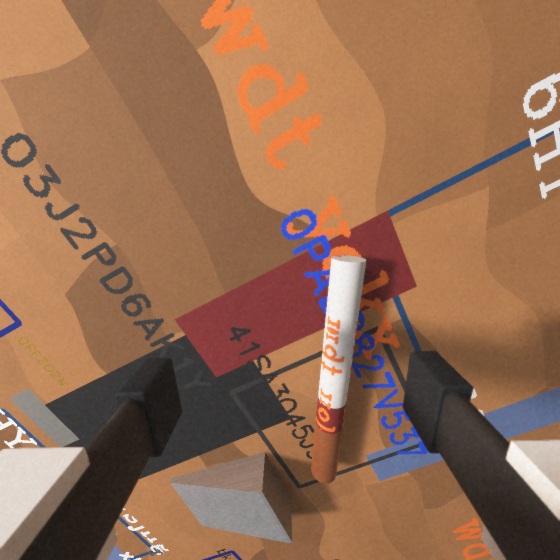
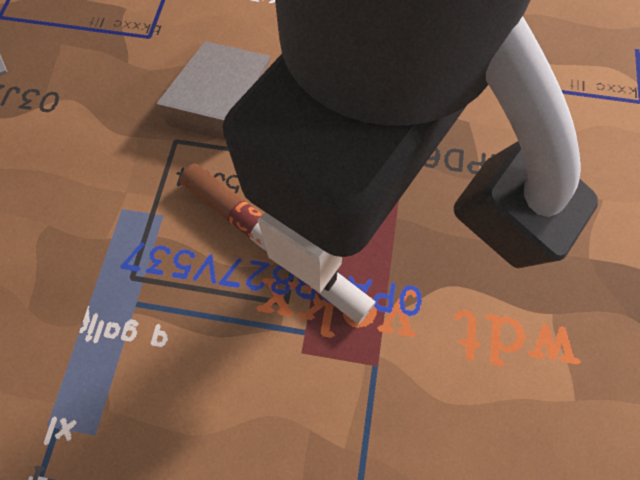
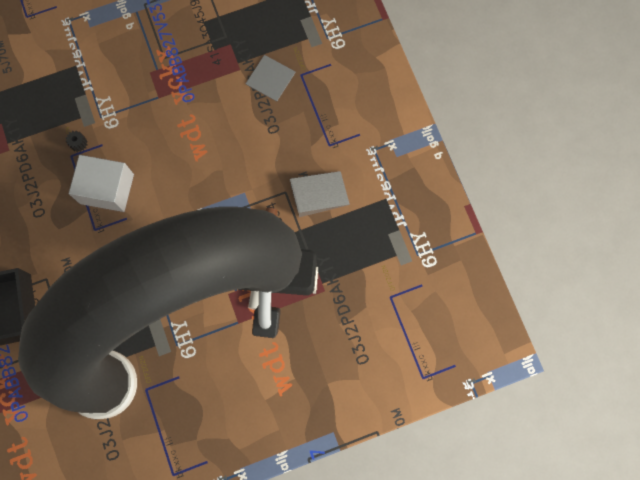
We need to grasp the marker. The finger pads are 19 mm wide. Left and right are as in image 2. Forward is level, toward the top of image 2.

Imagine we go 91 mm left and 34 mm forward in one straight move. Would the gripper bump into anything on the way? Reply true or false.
false
